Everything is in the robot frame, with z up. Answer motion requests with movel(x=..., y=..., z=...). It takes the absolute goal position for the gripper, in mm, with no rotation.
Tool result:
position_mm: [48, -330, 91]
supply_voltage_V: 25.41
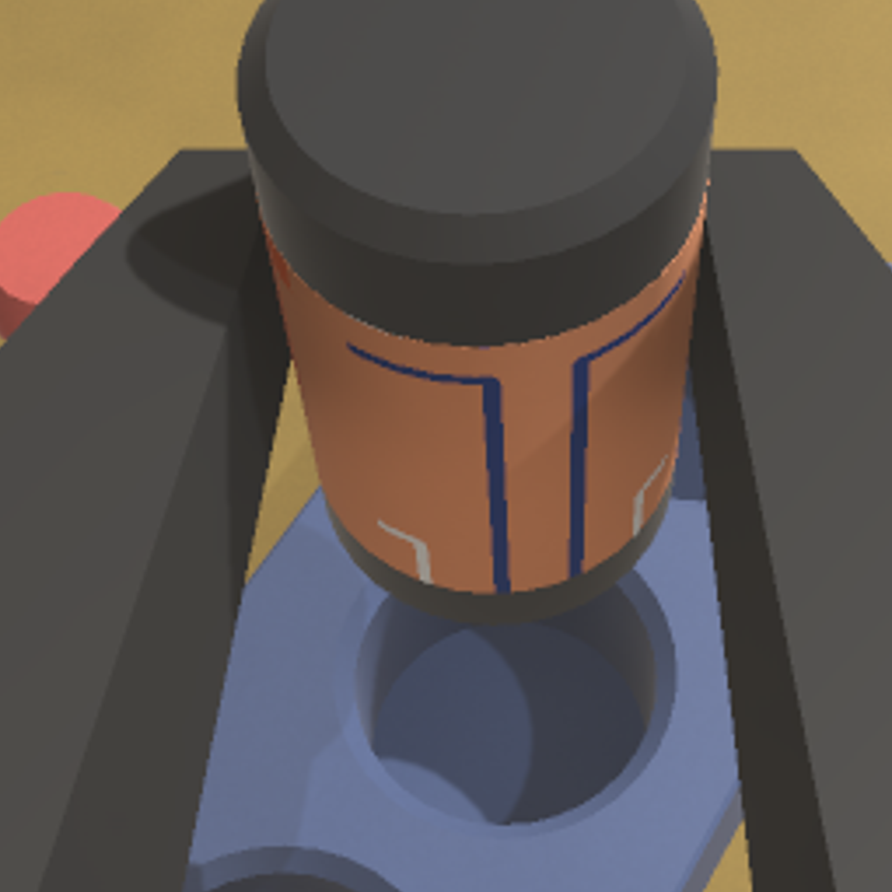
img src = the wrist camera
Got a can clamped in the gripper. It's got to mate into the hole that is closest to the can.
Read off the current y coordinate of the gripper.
-330 mm
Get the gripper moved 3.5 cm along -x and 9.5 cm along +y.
movel(x=13, y=-235, z=91)
